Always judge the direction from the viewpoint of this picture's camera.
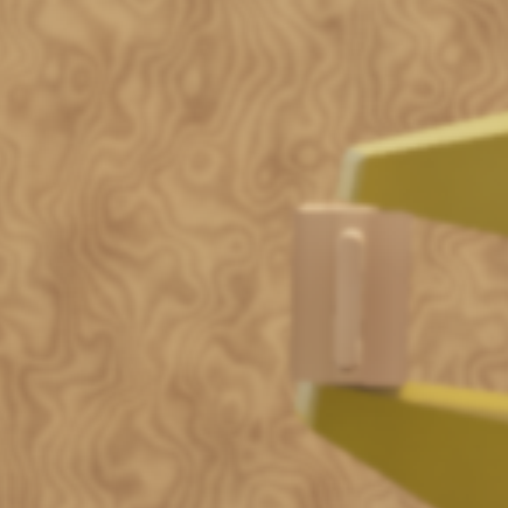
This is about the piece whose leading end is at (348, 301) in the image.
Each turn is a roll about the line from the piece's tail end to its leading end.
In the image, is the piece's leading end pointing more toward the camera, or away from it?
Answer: toward
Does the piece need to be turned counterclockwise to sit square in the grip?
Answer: no
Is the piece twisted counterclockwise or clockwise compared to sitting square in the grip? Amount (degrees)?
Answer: counterclockwise, 10°
